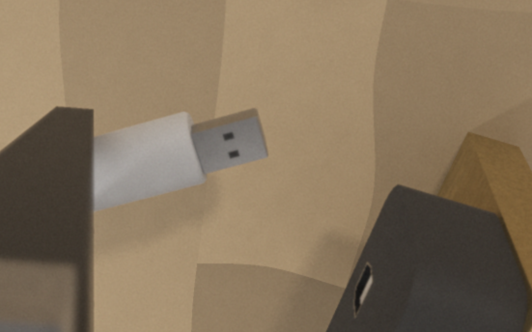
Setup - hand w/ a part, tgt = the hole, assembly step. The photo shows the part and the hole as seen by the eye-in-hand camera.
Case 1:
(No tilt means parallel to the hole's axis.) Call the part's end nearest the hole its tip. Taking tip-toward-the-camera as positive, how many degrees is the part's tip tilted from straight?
10.1 degrees
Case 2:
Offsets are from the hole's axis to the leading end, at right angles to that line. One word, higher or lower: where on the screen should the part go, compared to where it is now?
lower
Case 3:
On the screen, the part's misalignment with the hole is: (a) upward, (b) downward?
(a) upward
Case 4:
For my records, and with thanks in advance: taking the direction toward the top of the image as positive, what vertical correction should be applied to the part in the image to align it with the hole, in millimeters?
-22 mm
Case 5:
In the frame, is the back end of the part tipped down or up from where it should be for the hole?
down
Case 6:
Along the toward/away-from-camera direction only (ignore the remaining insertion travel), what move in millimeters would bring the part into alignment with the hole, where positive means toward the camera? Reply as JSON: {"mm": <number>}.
{"mm": -6}
